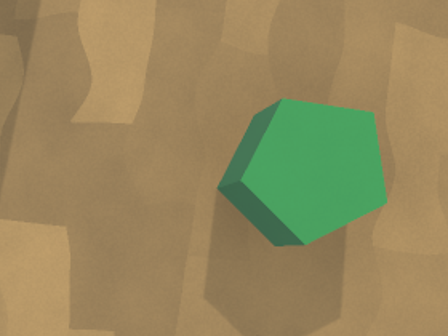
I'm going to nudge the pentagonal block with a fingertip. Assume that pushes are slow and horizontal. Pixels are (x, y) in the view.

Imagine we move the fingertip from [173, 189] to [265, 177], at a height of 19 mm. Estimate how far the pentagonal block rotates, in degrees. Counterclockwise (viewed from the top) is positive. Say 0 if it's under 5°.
0
